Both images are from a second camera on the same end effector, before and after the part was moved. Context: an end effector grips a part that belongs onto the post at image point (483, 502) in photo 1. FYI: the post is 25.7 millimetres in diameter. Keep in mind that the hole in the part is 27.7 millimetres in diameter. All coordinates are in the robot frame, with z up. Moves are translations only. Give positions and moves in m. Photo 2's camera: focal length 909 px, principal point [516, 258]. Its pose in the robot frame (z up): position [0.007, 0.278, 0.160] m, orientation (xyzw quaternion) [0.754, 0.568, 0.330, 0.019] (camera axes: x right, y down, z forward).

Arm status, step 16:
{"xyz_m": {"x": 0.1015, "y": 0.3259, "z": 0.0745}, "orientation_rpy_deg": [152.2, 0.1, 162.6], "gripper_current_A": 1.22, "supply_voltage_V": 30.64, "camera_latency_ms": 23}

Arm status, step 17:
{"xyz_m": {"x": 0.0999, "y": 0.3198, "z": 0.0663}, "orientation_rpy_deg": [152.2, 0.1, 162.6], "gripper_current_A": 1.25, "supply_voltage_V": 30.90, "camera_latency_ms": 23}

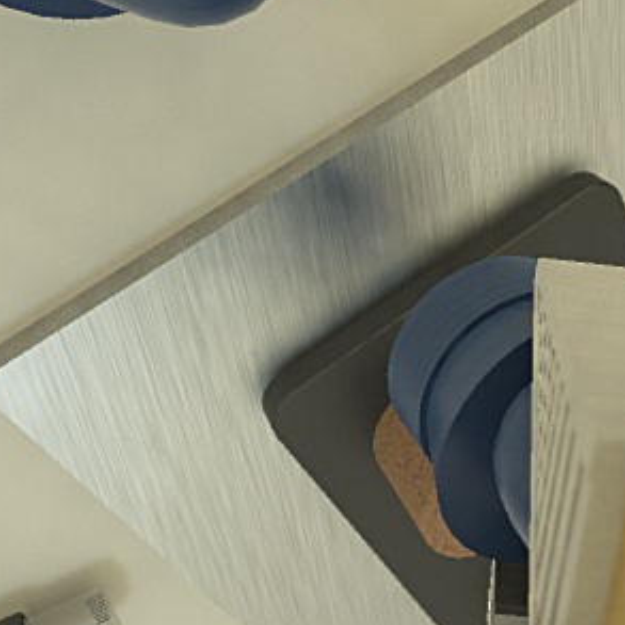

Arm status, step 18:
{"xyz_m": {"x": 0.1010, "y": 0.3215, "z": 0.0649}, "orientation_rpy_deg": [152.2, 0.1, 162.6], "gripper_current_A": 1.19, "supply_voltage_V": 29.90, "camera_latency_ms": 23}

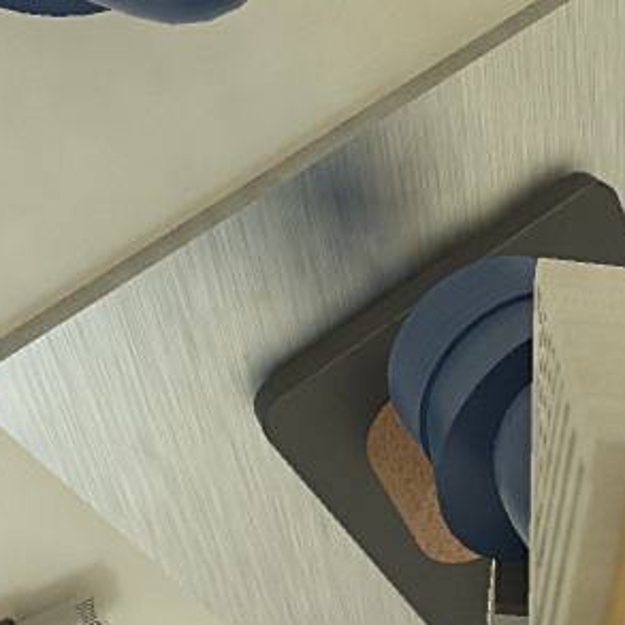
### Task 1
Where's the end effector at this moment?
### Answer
{"x": 0.1010, "y": 0.3215, "z": 0.0649}
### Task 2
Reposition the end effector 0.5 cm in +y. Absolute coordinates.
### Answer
{"x": 0.1010, "y": 0.3265, "z": 0.0649}
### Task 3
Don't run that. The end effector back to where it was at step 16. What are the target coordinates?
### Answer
{"x": 0.1015, "y": 0.3259, "z": 0.0745}
